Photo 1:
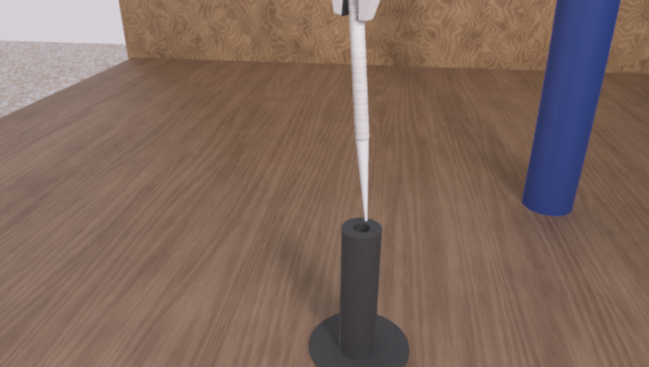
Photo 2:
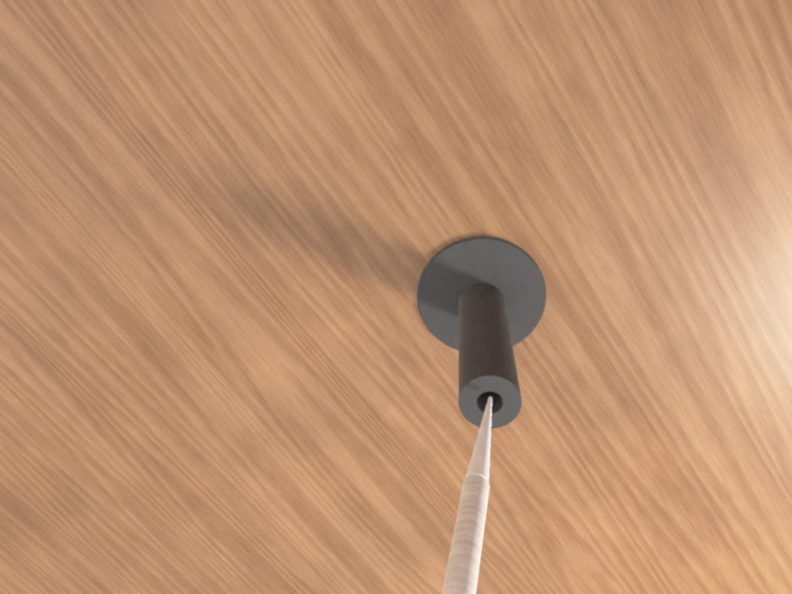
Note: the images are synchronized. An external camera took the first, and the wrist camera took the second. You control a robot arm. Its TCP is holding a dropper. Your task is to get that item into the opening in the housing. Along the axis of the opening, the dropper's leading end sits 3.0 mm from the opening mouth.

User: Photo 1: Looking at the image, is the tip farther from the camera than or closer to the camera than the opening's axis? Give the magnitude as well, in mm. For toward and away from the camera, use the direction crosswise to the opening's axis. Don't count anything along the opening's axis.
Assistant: farther, 3.2 mm
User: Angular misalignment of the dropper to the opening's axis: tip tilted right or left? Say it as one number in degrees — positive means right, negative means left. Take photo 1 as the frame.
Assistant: 4.7
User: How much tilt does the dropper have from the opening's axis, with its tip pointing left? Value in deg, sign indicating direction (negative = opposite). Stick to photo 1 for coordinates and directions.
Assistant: -4.7
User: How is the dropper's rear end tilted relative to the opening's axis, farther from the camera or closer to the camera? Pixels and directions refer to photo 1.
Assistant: farther
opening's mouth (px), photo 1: (361, 227)
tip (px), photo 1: (366, 220)
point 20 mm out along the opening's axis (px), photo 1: (362, 196)
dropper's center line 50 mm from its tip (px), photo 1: (362, 134)
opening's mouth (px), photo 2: (489, 402)
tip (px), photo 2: (490, 398)
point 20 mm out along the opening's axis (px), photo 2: (492, 436)
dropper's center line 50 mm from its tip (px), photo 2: (475, 489)
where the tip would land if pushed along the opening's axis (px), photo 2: (489, 393)
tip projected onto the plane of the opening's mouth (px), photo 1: (365, 225)
